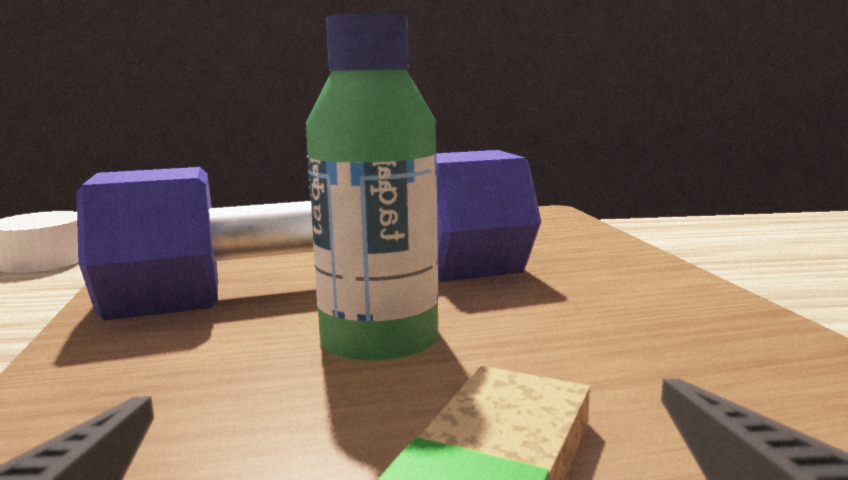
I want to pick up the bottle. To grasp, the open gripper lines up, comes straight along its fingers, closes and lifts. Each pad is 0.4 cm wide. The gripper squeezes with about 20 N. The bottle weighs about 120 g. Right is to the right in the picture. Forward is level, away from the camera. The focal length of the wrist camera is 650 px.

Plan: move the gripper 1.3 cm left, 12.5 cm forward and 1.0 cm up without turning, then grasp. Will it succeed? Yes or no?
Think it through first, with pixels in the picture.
Open fingertips: [252, 207] and [505, 201]
Their height above the table: 5.3 cm
Way in: clear.
The fingers overlap it by 1.9 cm from their tips.
Width at the pads: 4.4 cm
Once gripped, the pads press on it about 10° from head-on.
Weight: about 120 g
Center of mass: [374, 206]
The pads can hold that.
Answer: Yes

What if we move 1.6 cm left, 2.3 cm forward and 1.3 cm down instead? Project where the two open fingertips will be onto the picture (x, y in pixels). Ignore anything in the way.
[132, 408] and [550, 394]

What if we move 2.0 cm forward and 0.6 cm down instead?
[193, 384] and [627, 370]
